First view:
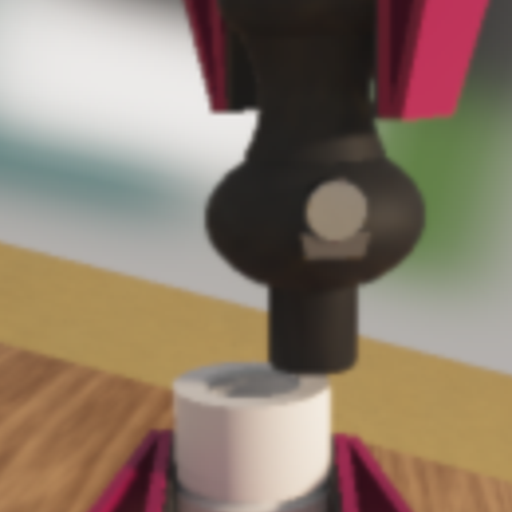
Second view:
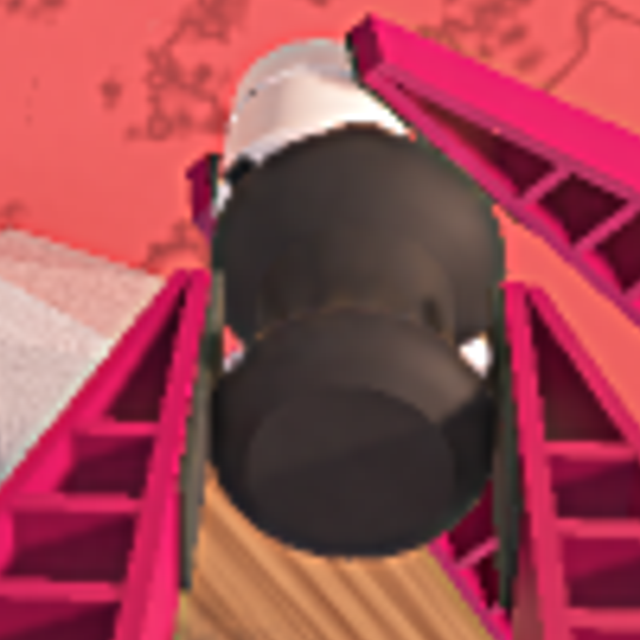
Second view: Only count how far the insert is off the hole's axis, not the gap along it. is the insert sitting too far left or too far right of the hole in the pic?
too far right
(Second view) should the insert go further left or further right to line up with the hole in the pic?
further left
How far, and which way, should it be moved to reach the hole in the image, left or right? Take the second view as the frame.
4.9 mm left
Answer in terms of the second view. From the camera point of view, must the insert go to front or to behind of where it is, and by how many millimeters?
To behind, 7.0 mm
